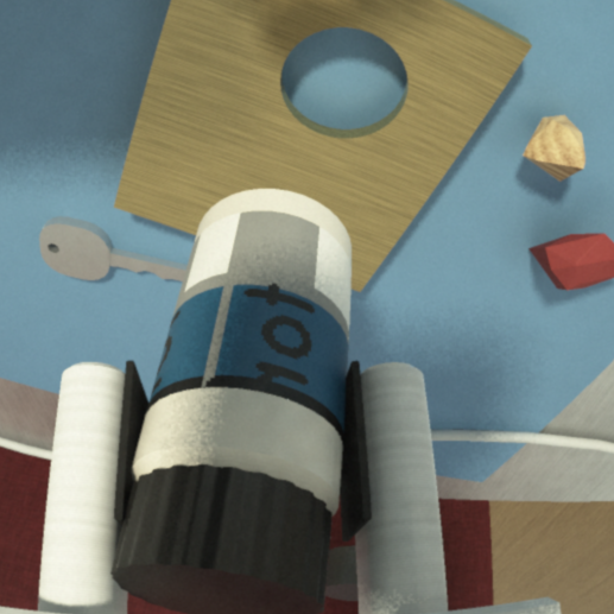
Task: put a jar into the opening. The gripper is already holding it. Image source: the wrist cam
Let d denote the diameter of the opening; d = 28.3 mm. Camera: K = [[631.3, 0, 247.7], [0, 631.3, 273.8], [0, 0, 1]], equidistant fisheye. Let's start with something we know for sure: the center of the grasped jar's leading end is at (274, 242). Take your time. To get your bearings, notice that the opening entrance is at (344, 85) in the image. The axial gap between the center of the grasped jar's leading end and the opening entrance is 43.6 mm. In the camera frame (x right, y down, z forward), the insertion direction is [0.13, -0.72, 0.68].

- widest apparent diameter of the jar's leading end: 131 px
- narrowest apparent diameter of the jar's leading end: 95 px
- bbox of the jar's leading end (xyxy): [210, 190, 340, 287]
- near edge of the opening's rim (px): (350, 27)
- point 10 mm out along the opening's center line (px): (343, 108)
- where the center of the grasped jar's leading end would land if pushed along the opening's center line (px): (294, 112)
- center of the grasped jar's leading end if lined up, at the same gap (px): (339, 212)
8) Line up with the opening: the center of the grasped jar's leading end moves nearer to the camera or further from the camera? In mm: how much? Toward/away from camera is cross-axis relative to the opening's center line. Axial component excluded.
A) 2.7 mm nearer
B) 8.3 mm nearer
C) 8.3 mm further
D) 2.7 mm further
B
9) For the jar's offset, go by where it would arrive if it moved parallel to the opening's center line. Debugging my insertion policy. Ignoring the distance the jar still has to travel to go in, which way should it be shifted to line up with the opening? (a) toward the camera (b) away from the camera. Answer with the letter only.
a
